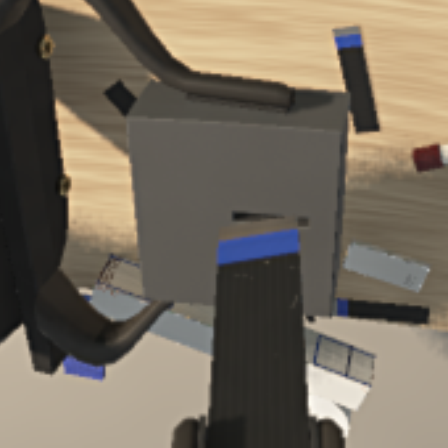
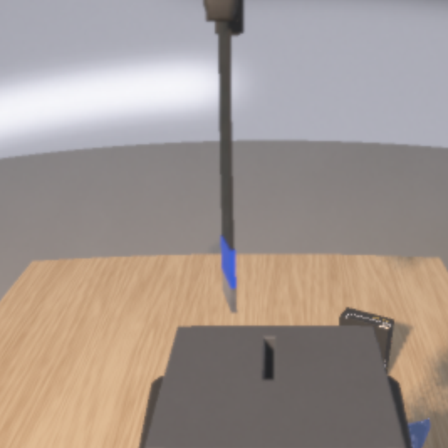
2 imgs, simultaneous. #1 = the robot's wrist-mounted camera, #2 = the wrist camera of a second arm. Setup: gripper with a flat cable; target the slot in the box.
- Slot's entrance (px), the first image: [271, 220]
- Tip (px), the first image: [258, 223]
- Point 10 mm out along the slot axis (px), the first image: [261, 252]
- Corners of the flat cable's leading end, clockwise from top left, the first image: [219, 227], [296, 214], [297, 219], [220, 232]
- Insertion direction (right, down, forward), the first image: [0.17, -0.71, 0.69]
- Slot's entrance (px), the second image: [269, 357]
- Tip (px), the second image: [229, 300]
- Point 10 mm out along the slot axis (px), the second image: [269, 307]
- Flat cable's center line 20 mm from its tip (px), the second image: [226, 180]
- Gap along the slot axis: 11 mm
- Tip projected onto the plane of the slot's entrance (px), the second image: [232, 358]
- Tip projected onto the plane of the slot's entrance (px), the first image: [269, 187]
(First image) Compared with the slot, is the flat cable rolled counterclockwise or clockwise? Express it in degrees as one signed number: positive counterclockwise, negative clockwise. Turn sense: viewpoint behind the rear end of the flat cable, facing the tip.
+11
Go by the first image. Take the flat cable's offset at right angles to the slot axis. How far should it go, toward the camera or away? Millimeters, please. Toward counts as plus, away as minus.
-6 mm
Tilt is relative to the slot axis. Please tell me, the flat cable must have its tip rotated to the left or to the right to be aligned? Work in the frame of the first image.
To the right.
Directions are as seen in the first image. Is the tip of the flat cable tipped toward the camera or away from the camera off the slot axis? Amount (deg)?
2° away
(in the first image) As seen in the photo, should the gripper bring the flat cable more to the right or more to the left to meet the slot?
It should bring it more to the right.
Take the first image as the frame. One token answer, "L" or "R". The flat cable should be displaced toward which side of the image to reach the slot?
R
